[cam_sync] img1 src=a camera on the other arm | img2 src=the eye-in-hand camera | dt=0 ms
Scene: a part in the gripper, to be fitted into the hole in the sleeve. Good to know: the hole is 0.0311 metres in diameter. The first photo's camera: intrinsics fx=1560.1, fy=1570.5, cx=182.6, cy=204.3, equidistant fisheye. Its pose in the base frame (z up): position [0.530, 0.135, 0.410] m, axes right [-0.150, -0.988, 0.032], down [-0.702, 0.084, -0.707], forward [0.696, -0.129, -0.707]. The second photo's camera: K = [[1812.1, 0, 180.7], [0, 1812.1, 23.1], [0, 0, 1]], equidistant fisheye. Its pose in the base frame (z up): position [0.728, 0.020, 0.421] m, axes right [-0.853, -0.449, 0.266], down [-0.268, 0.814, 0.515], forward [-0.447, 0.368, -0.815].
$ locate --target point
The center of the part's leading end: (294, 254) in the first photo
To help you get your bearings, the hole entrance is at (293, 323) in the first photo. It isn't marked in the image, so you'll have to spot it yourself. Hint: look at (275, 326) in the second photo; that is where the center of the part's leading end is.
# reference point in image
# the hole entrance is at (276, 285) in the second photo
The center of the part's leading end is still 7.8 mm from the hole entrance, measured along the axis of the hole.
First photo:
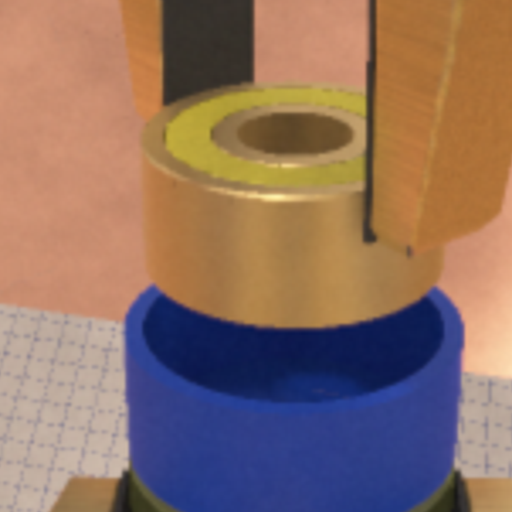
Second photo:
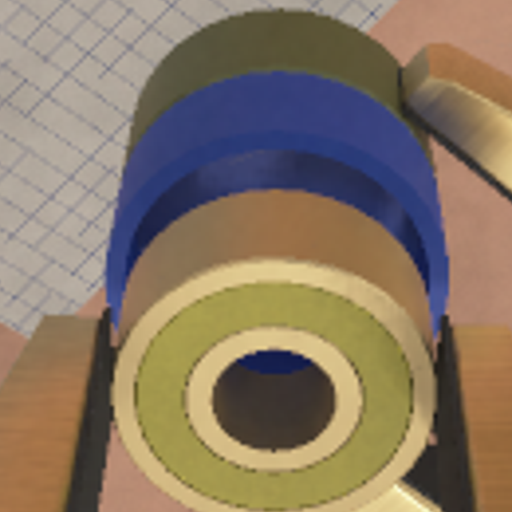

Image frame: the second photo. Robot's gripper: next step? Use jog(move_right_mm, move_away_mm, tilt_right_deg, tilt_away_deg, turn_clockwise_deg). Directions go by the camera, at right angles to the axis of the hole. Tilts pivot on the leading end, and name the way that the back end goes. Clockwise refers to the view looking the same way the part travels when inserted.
jog(0.1, 0.0, 0, 0, 0)
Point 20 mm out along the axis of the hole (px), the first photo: (295, 141)
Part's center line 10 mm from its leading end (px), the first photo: (295, 162)
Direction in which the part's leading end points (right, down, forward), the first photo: [0.02, 0.91, 0.41]
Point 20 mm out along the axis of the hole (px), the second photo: (274, 396)
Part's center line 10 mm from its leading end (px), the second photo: (274, 383)
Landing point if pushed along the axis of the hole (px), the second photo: (276, 285)
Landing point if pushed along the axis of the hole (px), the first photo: (293, 323)
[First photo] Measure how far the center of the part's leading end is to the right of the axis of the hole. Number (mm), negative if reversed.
0
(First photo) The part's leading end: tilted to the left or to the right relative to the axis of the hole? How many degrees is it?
0°
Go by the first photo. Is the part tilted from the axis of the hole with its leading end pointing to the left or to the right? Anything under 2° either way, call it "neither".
neither
